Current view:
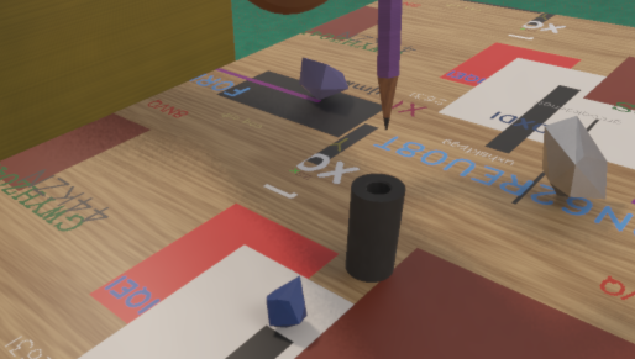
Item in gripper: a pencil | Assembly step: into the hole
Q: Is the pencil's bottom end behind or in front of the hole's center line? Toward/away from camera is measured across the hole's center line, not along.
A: In front
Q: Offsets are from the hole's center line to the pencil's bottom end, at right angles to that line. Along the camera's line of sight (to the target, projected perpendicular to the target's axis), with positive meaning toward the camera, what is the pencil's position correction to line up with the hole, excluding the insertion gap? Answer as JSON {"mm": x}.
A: {"mm": -7}
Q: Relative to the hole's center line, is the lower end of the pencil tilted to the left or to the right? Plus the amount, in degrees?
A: 5° right
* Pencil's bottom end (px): [386, 130]
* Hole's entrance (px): [378, 187]
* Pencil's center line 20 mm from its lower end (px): [387, 72]
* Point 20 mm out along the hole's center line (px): [383, 141]
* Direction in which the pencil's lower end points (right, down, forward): [0.11, 0.80, 0.59]
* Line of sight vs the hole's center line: 58°
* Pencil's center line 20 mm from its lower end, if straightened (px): [392, 74]
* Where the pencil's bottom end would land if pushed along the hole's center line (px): [378, 197]
